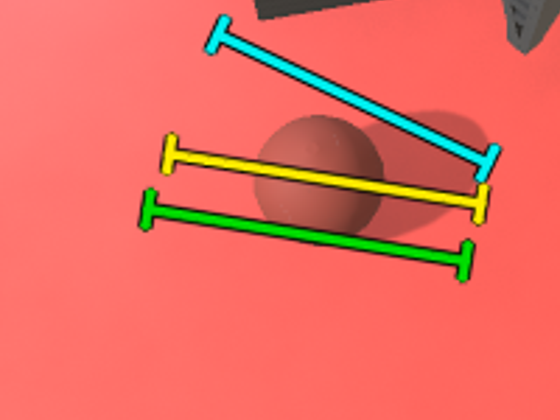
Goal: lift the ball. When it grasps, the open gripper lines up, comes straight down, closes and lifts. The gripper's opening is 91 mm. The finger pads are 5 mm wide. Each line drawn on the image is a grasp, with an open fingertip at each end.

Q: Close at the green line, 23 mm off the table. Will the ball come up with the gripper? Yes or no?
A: No
